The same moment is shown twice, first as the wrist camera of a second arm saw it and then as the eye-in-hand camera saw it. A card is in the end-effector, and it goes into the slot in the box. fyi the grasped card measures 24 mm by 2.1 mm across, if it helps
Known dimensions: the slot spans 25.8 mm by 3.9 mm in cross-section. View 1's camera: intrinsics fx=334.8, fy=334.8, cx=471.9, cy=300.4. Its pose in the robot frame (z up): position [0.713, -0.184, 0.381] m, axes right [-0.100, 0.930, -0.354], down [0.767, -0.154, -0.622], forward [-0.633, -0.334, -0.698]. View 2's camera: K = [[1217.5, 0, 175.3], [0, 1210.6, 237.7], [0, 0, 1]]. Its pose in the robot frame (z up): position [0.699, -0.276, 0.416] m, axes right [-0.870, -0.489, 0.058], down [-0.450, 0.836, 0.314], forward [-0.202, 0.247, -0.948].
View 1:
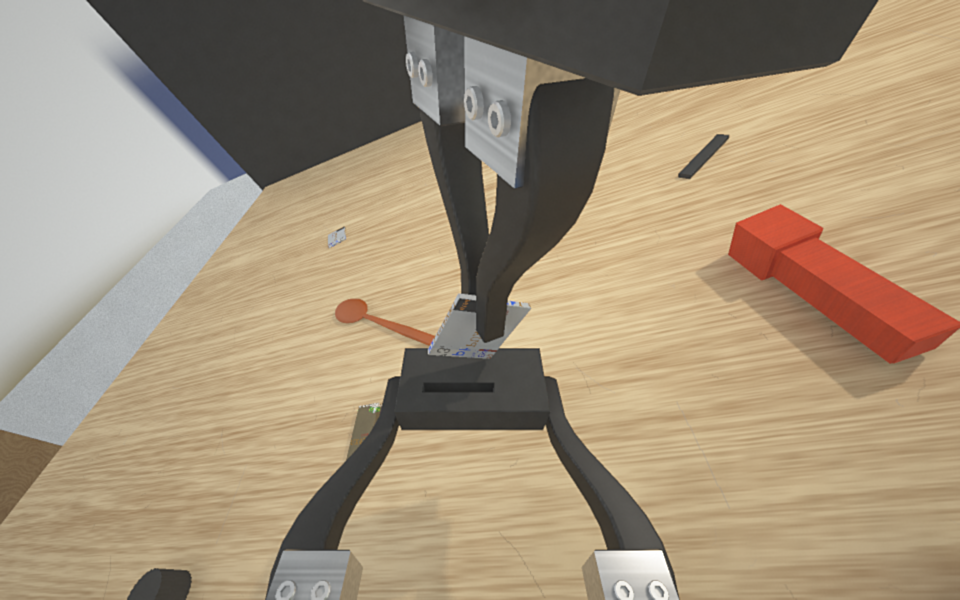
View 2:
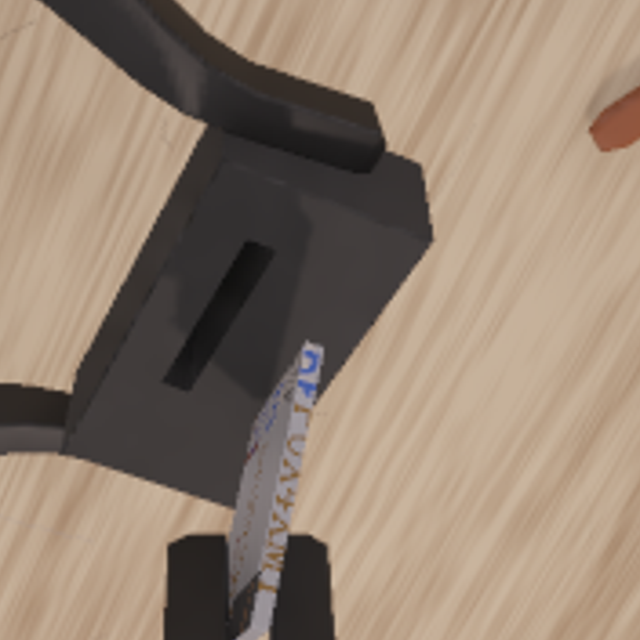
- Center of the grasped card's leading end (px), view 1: [459, 354]
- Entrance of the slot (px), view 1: [458, 387]
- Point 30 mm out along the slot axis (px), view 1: [455, 337]
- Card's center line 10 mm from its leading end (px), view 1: [469, 340]
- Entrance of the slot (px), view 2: [216, 319]
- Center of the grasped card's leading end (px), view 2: [287, 385]
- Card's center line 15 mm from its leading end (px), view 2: [262, 503]
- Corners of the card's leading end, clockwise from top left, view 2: [306, 340], [324, 346], [270, 424], [254, 419]
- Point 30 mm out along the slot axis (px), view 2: [203, 514]
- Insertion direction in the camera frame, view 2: [0.07, -0.61, 0.79]
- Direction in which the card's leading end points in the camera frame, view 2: [0.23, -0.82, 0.52]
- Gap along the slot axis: 6.5 mm
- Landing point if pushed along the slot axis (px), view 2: [287, 348]
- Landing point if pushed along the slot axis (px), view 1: [460, 364]
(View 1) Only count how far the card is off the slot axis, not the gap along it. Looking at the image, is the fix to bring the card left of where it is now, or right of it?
The fix is to bring it left.
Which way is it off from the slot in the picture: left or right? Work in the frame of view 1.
Right
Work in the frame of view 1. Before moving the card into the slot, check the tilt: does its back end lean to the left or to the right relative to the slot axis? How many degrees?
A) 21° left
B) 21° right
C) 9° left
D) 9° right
B
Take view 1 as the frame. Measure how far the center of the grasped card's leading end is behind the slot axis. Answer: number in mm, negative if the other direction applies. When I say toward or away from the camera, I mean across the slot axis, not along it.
+9.6
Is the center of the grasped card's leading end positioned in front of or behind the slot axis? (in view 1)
Behind
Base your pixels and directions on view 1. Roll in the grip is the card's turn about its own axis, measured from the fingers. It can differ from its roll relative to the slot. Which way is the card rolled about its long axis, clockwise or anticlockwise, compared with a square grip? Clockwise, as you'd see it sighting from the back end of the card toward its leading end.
Clockwise
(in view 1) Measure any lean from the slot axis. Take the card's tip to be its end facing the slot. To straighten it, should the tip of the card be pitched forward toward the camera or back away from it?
The tip should be pitched forward toward the camera.
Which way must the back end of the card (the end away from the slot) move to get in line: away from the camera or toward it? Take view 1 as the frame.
Away from the camera
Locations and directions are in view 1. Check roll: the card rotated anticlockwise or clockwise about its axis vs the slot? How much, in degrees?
9° anticlockwise
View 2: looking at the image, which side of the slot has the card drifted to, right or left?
right
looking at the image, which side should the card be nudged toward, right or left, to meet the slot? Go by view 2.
left
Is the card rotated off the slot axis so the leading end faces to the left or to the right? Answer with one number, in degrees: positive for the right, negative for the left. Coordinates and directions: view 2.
+10
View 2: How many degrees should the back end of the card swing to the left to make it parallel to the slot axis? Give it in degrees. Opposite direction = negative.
-10
